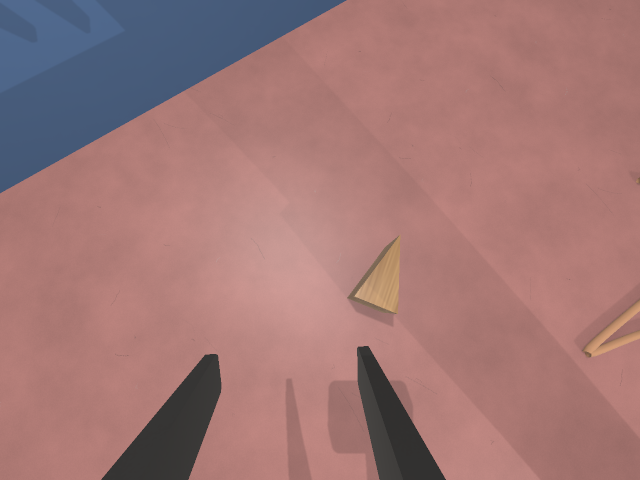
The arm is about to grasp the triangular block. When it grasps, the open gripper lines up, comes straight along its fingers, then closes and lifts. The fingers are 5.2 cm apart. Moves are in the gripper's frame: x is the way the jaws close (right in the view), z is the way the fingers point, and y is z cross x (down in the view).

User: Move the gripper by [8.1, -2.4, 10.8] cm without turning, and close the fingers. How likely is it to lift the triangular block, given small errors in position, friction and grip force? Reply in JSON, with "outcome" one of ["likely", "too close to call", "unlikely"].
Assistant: {"outcome": "too close to call"}
